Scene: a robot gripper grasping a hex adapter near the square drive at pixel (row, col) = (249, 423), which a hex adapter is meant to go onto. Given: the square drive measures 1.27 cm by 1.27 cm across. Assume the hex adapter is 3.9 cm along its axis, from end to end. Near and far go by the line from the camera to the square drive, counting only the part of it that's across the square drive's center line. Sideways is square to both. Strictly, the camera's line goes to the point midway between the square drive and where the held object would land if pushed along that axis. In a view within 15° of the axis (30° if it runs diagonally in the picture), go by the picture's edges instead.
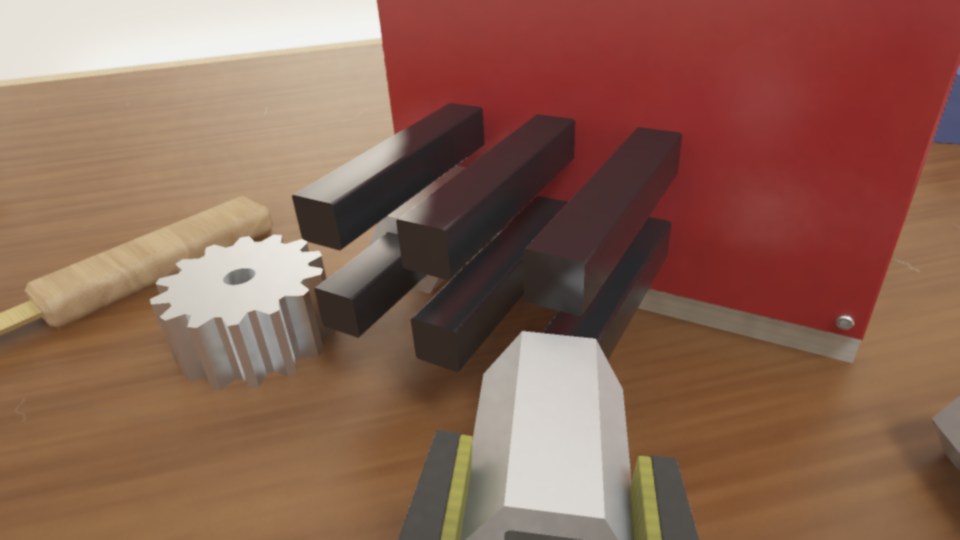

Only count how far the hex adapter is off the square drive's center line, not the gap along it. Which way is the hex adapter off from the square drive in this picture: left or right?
right

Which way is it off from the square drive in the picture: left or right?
Right

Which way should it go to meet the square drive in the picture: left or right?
Left

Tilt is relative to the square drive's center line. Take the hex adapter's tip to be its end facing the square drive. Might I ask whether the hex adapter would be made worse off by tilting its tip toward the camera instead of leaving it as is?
No

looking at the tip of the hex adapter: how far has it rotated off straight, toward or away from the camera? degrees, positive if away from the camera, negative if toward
+13°

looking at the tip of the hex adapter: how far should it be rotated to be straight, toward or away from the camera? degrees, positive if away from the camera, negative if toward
-13°

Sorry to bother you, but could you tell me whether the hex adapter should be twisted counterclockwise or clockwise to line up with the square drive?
Counterclockwise

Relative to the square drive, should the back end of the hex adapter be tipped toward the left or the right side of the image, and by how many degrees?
Toward the left side, 18 degrees

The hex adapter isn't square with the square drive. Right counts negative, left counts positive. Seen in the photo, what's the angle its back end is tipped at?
-18°
